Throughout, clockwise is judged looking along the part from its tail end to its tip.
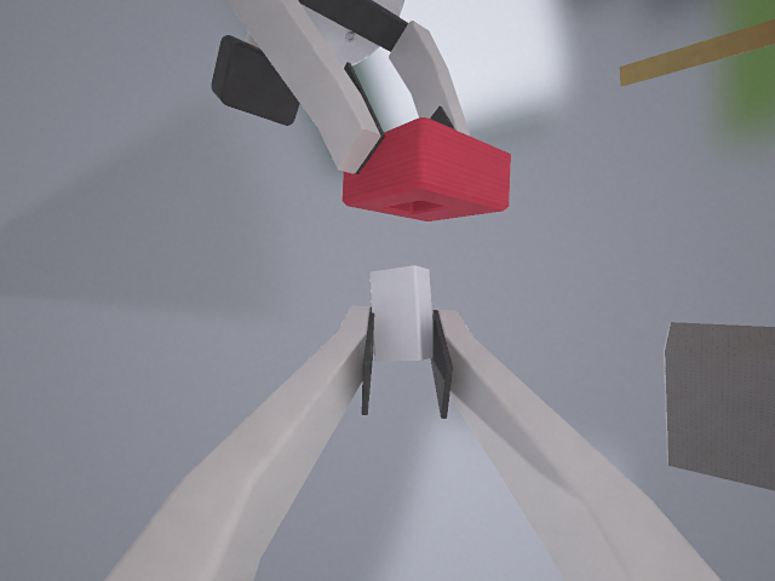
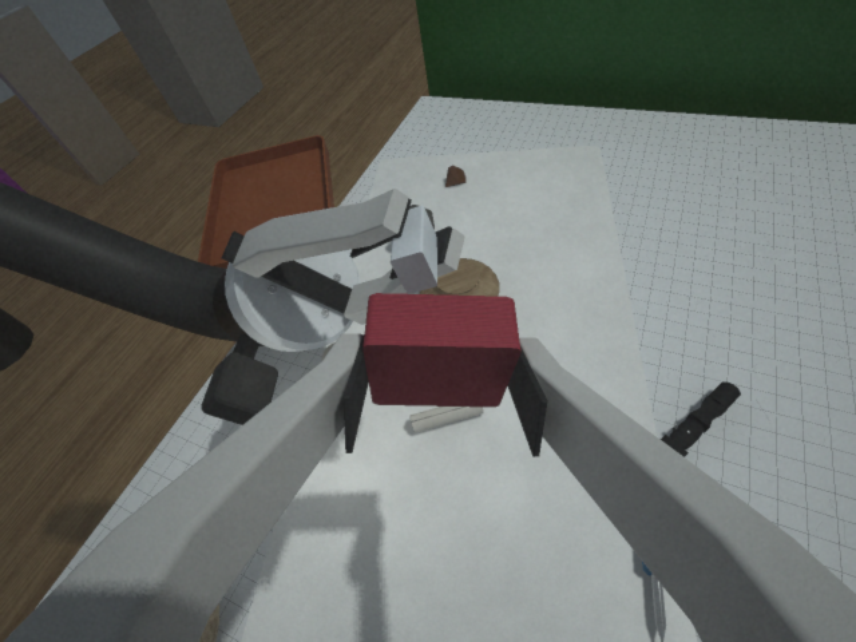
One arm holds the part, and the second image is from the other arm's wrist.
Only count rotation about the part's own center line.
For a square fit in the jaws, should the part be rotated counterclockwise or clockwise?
Clockwise
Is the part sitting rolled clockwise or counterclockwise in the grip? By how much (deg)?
29 degrees counterclockwise
